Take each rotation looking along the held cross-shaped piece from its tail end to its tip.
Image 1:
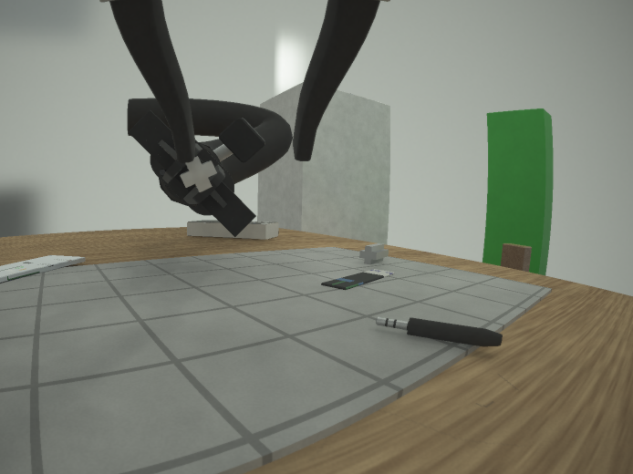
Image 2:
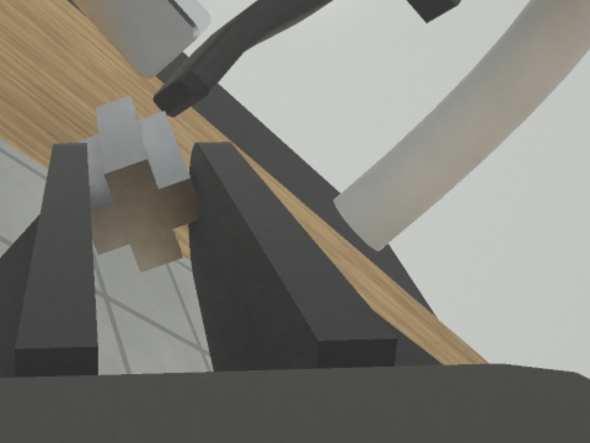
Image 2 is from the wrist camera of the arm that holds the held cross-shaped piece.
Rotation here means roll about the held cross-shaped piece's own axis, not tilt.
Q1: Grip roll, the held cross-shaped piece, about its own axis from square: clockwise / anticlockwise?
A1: anticlockwise
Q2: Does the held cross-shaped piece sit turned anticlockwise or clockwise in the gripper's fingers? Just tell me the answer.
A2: anticlockwise
